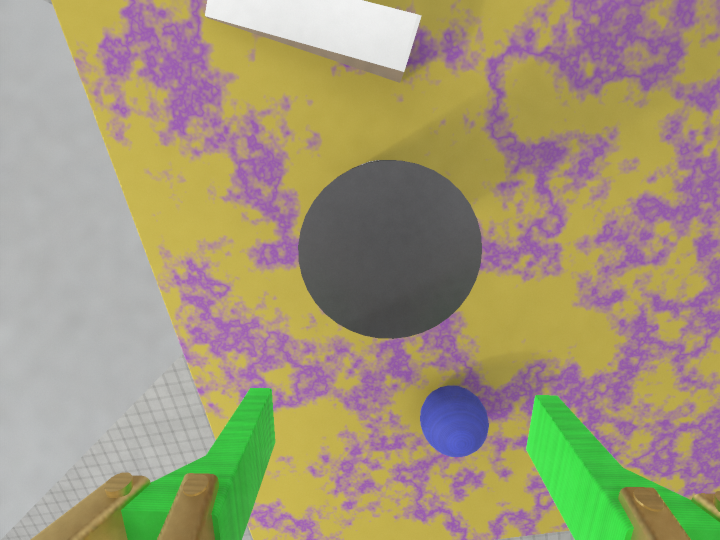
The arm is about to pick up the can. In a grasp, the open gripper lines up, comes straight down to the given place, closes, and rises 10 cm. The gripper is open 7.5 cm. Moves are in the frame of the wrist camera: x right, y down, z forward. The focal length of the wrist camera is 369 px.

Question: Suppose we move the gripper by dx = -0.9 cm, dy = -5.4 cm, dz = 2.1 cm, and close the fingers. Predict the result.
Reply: It's held firmly, and lifts cleanly.

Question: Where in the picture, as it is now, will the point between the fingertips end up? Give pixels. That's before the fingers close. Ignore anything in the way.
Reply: [368, 241]
